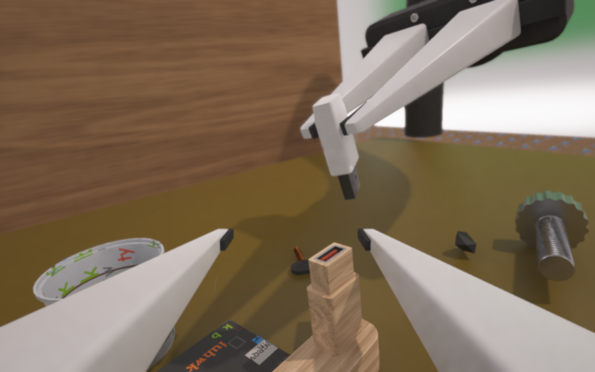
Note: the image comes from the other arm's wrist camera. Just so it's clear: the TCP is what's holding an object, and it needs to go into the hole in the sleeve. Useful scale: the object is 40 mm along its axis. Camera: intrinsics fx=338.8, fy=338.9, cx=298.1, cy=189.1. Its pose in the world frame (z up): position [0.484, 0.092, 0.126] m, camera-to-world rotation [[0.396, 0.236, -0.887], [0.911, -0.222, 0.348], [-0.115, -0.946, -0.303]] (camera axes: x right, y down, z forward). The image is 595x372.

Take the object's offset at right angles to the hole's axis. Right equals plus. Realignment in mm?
-11 mm

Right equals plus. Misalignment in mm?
11 mm

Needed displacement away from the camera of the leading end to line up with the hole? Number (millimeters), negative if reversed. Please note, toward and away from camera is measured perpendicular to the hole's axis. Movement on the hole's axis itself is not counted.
-13

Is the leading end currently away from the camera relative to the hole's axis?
Yes

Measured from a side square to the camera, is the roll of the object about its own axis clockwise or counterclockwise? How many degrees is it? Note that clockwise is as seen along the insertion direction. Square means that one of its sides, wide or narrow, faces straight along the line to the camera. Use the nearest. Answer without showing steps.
Clockwise, 18 deg

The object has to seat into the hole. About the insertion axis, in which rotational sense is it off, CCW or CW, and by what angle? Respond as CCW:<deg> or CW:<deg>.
CCW:22

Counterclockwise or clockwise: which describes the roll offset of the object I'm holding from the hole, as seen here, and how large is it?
Counterclockwise, 22°.

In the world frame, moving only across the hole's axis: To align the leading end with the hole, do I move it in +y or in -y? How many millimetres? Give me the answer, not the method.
-y, 16 mm

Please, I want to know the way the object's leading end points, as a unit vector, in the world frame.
[0.00, 0.22, -0.98]

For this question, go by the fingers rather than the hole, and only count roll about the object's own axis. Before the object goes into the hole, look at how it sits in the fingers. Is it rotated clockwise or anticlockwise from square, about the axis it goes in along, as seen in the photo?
It's rotated anticlockwise from square.

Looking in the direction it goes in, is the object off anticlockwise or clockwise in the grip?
anticlockwise

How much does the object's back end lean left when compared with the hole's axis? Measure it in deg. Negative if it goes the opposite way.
+11

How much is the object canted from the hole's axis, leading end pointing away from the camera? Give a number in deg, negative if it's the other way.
+6

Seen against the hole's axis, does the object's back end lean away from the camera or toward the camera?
Toward
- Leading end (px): (352, 192)
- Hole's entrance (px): (330, 253)
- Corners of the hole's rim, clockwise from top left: (316, 258), (335, 246), (344, 248), (325, 262)
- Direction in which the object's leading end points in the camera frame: [0.31, 0.87, 0.37]
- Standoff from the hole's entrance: 21 mm
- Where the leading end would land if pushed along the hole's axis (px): (356, 237)
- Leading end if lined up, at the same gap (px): (325, 206)
